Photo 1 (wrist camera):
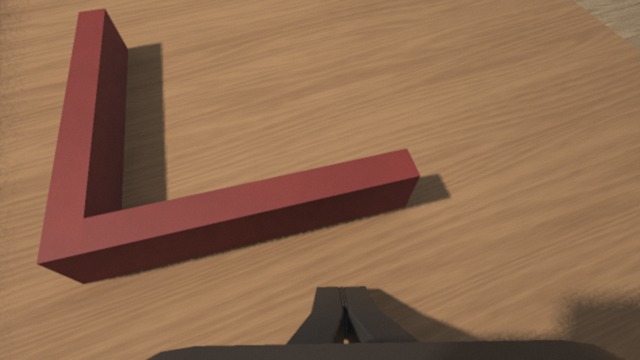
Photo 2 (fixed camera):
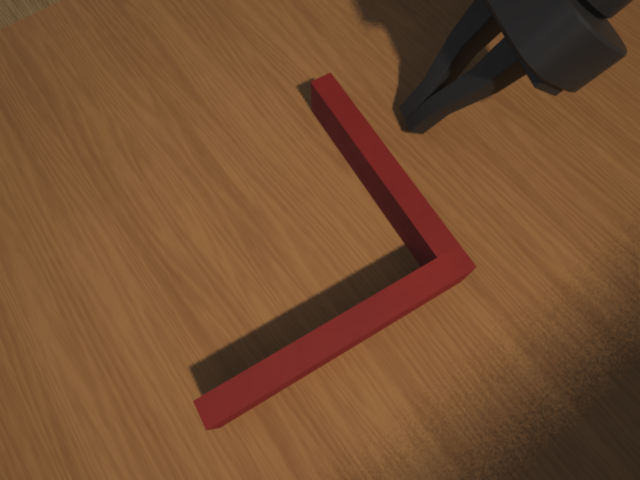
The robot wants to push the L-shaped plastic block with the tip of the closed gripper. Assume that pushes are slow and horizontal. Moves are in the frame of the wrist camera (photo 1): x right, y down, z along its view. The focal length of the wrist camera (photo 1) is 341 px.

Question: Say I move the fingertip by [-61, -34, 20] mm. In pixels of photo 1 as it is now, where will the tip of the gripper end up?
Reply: [209, 214]

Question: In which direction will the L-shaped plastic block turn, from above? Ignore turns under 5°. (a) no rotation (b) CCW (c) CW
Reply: a
